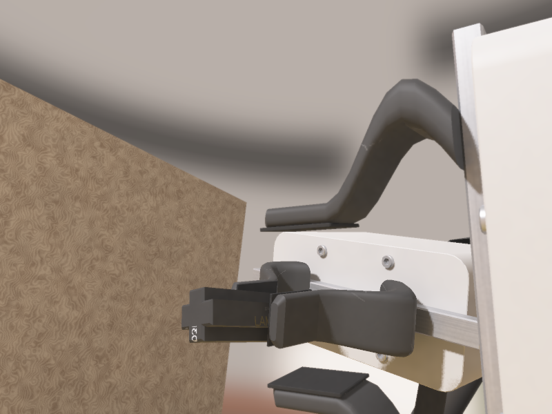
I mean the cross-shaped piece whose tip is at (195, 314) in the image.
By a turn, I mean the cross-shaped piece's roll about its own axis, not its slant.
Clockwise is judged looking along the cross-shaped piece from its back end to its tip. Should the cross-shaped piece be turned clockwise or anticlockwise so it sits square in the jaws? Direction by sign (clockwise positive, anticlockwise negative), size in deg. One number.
-18.6

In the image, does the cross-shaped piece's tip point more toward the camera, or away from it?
Toward

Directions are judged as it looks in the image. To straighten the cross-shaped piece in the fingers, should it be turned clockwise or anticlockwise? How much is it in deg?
18.6° clockwise

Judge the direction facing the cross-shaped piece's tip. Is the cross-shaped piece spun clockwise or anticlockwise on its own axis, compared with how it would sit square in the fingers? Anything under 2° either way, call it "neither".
Anticlockwise

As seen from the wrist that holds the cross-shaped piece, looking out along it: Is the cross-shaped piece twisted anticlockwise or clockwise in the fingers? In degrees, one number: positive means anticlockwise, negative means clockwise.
-18.6
